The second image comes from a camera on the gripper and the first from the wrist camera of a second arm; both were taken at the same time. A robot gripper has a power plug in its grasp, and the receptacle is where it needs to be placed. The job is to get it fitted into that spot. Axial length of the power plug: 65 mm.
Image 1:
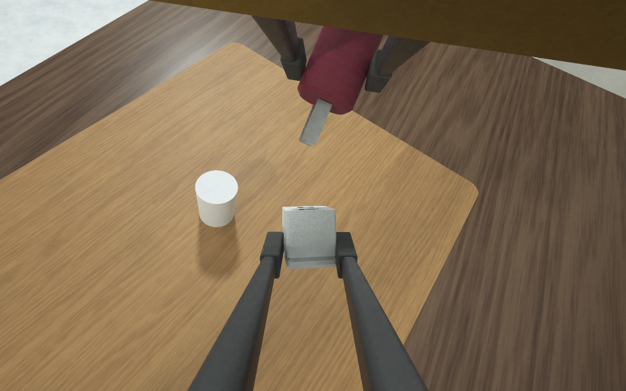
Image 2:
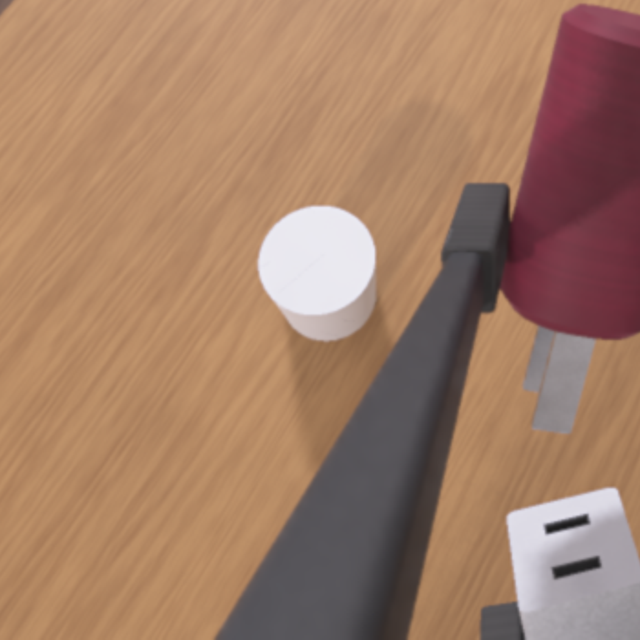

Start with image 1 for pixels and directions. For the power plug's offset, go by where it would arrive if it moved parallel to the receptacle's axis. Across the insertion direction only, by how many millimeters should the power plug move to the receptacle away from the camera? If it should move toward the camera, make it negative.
+5 mm
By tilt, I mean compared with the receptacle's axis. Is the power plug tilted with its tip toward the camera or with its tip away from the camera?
It's tilted 2° with its tip toward the camera.
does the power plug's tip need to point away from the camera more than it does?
yes
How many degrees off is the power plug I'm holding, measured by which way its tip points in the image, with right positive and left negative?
-24°
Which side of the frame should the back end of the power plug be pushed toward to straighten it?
Left
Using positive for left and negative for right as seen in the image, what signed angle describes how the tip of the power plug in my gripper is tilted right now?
24°
